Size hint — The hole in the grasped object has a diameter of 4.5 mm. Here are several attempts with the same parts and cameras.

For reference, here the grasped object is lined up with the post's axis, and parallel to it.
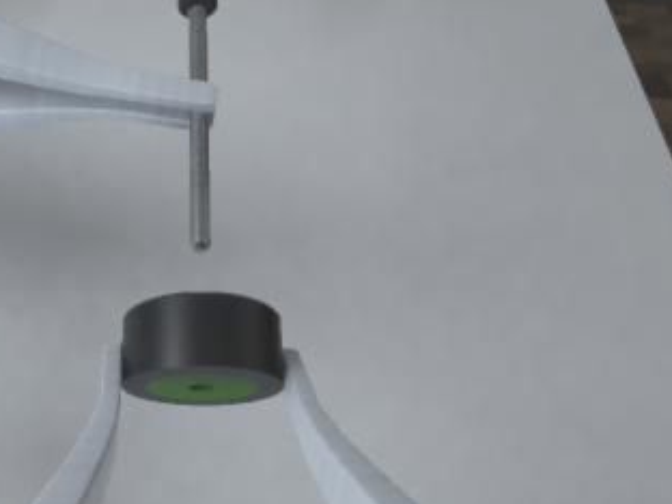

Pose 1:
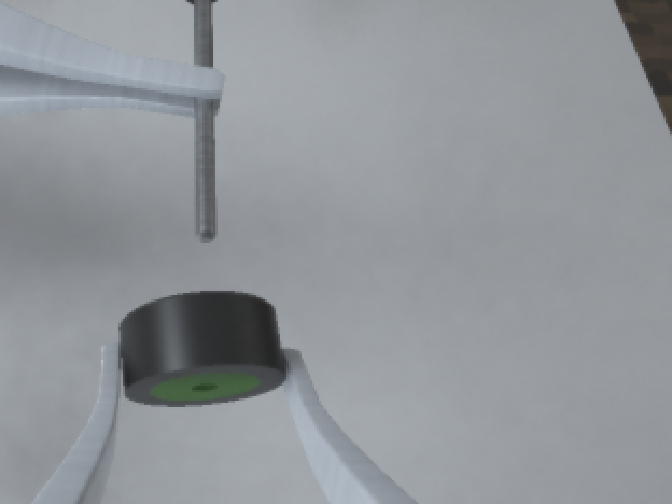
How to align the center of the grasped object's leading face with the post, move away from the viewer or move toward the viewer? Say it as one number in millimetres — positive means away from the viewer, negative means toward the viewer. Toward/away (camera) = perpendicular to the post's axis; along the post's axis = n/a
-3.3
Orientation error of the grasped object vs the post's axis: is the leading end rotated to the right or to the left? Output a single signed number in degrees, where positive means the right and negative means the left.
-6.0
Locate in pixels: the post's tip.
(206, 240)
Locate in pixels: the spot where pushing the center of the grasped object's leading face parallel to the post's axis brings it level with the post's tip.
(195, 248)

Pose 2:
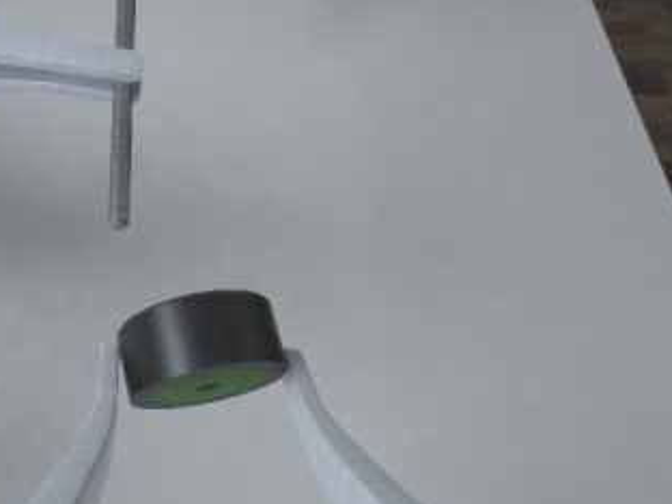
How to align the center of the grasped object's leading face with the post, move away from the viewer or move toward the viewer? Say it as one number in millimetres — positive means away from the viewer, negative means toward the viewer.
-9.5
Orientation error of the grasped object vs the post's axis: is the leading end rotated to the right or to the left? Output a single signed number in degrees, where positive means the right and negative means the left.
-12.1
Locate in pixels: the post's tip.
(118, 228)
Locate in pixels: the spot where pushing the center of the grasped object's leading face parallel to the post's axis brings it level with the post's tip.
(192, 252)
